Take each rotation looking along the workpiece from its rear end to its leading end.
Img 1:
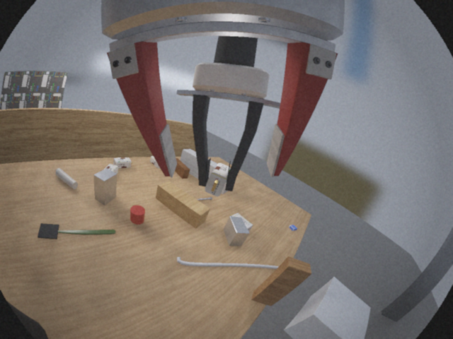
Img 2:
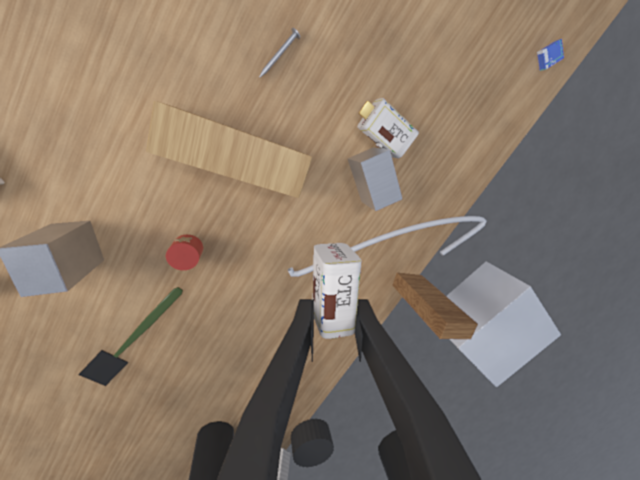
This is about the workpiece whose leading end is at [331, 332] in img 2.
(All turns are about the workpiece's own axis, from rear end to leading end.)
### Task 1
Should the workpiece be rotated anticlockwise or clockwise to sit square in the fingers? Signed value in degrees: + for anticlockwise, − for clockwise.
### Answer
-14
